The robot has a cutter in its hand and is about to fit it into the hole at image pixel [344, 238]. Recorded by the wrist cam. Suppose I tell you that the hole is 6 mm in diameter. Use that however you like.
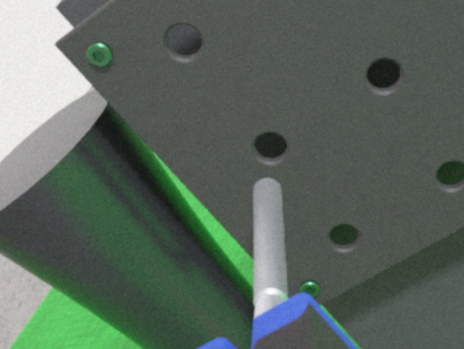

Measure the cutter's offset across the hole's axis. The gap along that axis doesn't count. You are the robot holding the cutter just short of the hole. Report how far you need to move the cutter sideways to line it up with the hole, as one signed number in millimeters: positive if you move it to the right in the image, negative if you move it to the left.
+14.1 mm
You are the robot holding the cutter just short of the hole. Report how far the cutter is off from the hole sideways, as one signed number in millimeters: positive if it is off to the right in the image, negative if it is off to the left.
-14.1 mm
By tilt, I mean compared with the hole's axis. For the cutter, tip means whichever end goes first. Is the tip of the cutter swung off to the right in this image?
No.
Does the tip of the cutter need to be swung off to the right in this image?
Yes.
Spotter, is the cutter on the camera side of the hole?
Yes
